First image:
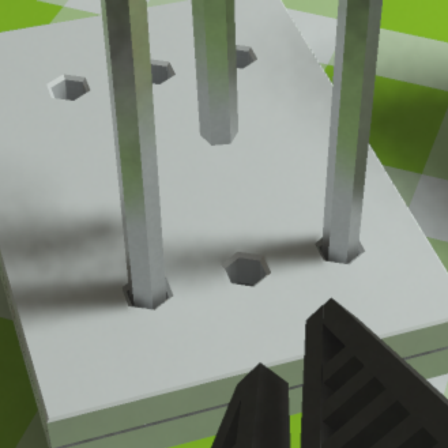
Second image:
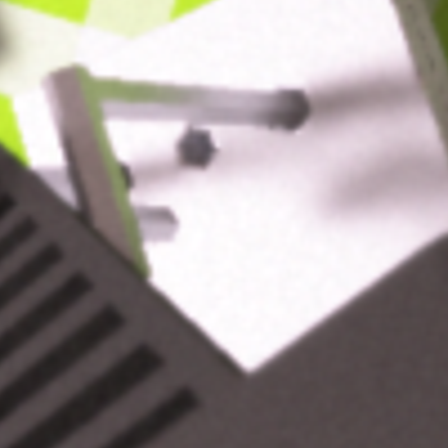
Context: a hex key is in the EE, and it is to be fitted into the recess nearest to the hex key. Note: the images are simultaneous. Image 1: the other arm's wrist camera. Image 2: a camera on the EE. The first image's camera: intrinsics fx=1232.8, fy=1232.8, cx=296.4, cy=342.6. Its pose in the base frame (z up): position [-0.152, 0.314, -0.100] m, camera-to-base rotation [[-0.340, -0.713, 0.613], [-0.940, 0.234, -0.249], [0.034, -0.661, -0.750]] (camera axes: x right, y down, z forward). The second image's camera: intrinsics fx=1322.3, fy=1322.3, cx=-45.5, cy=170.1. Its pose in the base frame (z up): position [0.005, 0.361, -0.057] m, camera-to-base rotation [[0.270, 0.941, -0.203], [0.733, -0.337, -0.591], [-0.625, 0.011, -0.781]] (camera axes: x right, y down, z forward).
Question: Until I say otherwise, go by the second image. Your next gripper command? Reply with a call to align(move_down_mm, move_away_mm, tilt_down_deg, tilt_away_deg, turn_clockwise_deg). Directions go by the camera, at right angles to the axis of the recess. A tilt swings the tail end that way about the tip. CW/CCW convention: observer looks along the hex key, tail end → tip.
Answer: align(-11.1, 3.7, 5, 1, 19)
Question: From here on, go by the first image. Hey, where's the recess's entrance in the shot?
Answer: (245, 269)
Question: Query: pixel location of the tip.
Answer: (219, 134)
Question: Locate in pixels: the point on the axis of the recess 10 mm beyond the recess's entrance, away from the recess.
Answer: (245, 219)
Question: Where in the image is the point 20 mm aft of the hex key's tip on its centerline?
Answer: (214, 23)
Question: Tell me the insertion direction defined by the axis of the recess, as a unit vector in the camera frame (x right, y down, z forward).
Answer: [-0.03, 0.66, 0.75]
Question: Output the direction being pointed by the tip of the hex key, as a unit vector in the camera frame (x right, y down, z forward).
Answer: [-0.02, 0.60, 0.80]
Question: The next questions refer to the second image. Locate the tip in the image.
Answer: (164, 226)
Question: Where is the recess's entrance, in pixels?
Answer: (195, 146)
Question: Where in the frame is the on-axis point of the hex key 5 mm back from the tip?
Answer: (146, 225)
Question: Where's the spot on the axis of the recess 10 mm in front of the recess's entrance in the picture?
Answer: (161, 146)
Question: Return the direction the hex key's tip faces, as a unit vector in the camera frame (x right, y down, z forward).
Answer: [0.61, 0.07, 0.79]
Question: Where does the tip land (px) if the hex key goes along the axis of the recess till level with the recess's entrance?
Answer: (221, 221)
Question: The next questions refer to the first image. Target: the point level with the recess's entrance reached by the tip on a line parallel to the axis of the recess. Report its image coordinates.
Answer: (220, 218)
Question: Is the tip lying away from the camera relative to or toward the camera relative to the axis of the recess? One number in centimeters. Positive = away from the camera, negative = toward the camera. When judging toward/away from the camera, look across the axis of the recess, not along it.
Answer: 1.1
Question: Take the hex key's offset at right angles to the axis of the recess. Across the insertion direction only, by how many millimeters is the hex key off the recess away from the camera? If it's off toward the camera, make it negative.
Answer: +11 mm
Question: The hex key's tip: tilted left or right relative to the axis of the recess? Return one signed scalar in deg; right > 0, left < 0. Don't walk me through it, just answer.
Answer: 1
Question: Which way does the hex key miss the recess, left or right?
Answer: left
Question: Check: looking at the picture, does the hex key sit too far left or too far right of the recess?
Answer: Too far left
